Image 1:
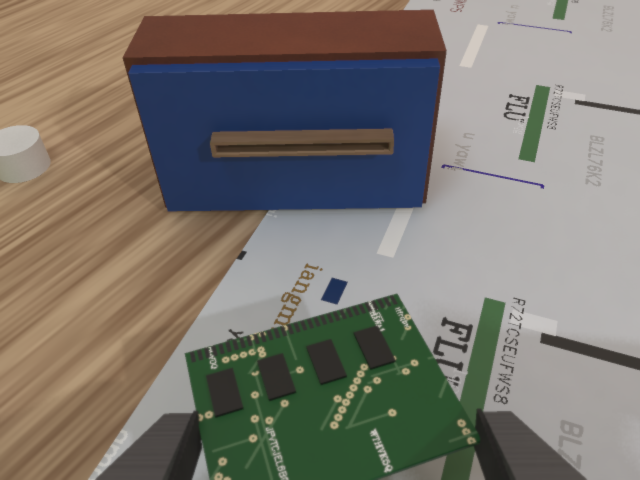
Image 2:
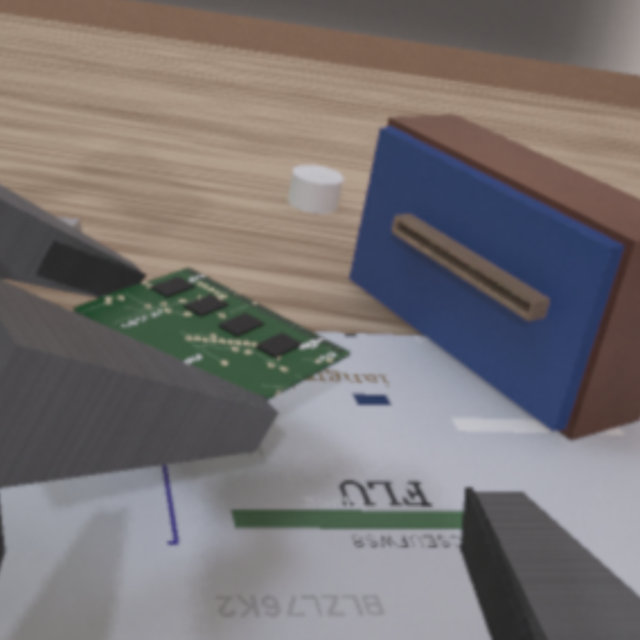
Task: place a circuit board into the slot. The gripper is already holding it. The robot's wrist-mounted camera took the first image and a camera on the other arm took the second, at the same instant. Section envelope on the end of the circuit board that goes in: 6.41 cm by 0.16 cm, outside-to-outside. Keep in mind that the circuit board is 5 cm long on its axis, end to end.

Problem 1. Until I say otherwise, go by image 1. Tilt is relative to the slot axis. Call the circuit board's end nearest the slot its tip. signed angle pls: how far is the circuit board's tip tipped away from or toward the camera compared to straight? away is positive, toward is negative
+2.7°
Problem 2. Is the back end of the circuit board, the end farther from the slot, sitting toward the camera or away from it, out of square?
Toward the camera
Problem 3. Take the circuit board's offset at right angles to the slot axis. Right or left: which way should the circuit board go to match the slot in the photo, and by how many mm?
Left, 1 mm
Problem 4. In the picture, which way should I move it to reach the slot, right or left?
left
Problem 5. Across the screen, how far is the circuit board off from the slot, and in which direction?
1 mm to the right
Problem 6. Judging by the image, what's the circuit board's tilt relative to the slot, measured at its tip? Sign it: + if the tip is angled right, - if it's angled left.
-18.8°
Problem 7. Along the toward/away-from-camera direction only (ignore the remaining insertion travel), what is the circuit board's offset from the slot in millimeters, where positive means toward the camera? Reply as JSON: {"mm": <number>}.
{"mm": -5}
